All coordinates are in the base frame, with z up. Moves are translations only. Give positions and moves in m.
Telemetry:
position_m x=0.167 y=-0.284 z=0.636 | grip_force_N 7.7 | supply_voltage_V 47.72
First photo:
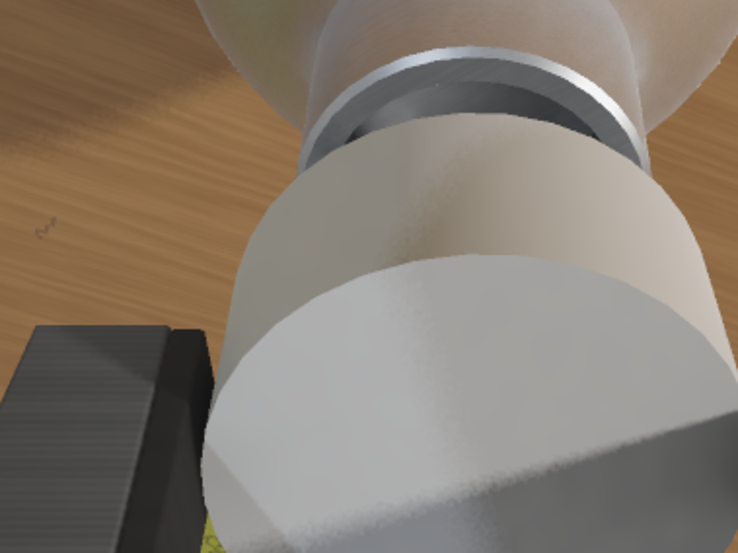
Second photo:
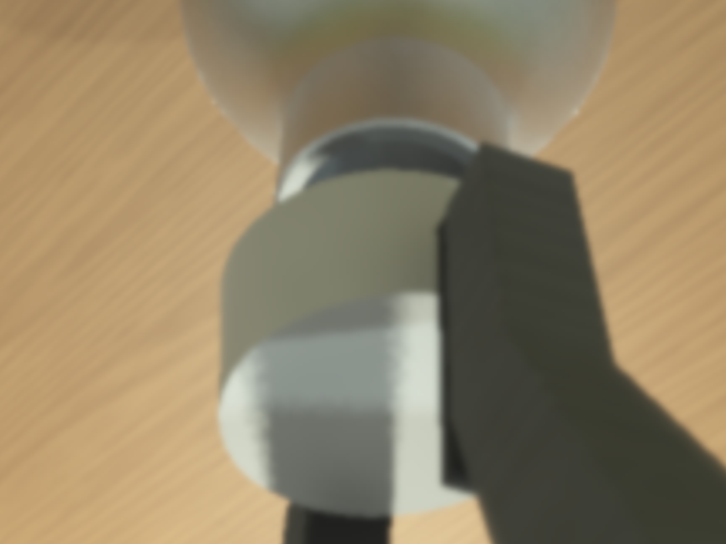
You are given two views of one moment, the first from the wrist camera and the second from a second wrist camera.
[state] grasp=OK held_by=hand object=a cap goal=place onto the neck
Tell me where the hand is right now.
x=0.167 y=-0.284 z=0.636
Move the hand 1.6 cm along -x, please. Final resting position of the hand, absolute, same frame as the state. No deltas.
x=0.151 y=-0.284 z=0.636
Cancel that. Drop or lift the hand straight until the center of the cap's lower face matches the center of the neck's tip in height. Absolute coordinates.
x=0.167 y=-0.284 z=0.623
